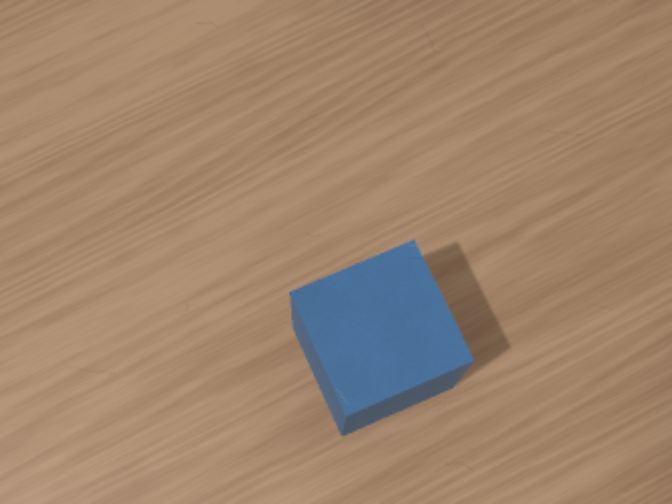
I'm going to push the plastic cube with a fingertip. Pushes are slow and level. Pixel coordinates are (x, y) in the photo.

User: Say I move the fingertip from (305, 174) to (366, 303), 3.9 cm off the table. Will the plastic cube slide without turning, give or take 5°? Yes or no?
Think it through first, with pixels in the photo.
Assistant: In the photo, it goes mostly down.
The center of mass is at (376, 343). Projected to the push's height, it's at (379, 330).
The push's line passes through the center of mass.
Pushing down, through the center of mass, slides it with almost no turn.
Answer: Yes
